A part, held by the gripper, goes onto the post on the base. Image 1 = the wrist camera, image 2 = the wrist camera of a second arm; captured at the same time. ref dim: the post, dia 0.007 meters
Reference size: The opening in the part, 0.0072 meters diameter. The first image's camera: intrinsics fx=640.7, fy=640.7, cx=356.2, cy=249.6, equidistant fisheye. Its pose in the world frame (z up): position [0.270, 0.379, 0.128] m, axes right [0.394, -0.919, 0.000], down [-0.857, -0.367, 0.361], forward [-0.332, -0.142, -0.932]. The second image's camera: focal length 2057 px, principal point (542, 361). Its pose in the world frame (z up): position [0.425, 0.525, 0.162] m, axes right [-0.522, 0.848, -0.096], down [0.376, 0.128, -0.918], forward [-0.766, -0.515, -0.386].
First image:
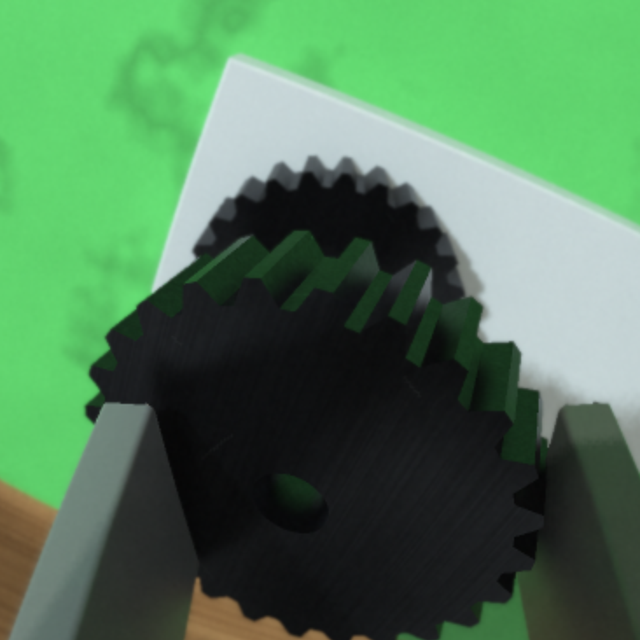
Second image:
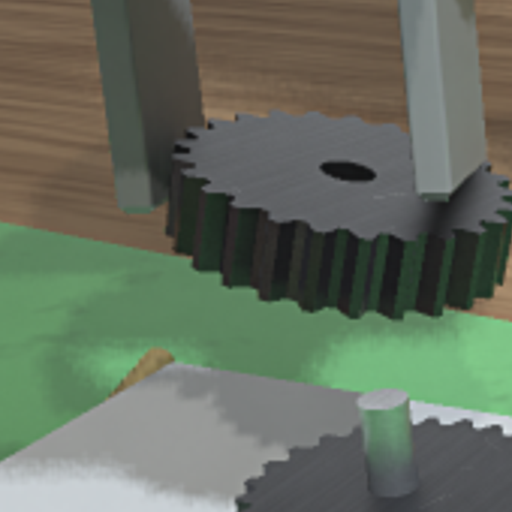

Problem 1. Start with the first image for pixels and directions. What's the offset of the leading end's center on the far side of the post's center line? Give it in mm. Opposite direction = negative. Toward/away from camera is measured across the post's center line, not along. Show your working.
The first image: leading end at (326, 436), post at (318, 353)
The second image: leading end at (337, 246), post at (382, 399)
Let g be the gap along the axis, d the offset away from the first image's camera, and s the offset to the right in the first image
s ≈ 1.8 mm
In the first image it looks 8.3 mm out along the axis: 0.51 g + 0.86 d - 0.02 s = 8.3
In the second image it looks 20.1 mm out along the axis: 0.92 g + 0.37 d + 0.14 s = 20.1
Solving: g = 23.2 mm, d = -4.1 mm
Answer: -4.1

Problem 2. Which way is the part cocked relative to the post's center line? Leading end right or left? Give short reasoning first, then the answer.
Leading end at (326, 436)
10 mm back along its center line: (291, 502)
If it were straight, that would be at (322, 505)
The difference has a component of 31.0 px left
At about 11.36 px/mm, that's 31.0 / 11.36 = 2.7 mm
Its tail end leans asin(2.7 / 10) = 16° that way, so its leading end points right
Answer: right

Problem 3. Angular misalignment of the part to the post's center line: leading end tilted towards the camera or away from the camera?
towards

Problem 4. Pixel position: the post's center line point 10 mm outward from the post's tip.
(313, 394)

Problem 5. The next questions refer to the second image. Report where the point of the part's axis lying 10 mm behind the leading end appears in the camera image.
(348, 173)

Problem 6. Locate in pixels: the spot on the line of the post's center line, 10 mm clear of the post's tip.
(373, 330)

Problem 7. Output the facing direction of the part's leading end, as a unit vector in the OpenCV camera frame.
[-0.18, 0.89, 0.41]

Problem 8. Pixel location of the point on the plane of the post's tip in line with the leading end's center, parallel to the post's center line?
(360, 411)

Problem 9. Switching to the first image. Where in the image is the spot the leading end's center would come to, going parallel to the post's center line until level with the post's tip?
(333, 328)

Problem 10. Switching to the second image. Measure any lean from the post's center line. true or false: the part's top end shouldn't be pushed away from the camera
false

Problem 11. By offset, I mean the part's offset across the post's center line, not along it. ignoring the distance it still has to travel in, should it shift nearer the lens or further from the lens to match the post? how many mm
further from the lens, 3.1 mm

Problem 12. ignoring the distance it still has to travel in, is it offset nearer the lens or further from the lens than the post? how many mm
nearer the lens, 3.1 mm
